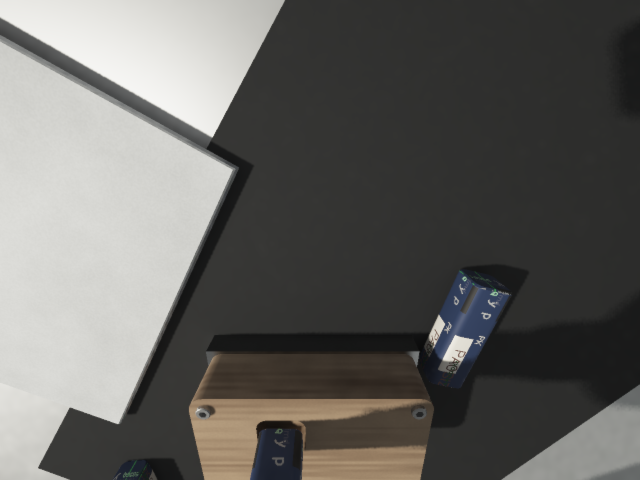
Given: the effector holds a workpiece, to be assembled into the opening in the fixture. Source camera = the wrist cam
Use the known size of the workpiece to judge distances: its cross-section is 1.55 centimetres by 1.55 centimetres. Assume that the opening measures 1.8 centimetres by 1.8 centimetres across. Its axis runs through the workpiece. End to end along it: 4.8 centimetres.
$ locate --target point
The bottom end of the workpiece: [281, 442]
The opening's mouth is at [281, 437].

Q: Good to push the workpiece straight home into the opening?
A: Yes. It's lined up and straight, so push it straight in.
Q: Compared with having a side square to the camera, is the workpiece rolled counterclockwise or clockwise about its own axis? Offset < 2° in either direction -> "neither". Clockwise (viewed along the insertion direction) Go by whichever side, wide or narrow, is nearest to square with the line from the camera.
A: Counterclockwise
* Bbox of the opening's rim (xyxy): [255, 420, 306, 454]
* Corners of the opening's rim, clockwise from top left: [255, 420], [305, 420], [306, 454], [259, 454]
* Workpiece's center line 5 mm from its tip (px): [279, 457]
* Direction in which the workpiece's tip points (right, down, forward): [0.00, -0.34, 0.94]
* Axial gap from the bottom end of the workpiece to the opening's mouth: 1.8 mm
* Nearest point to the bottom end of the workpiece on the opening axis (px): [280, 442]
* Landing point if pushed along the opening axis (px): [282, 437]
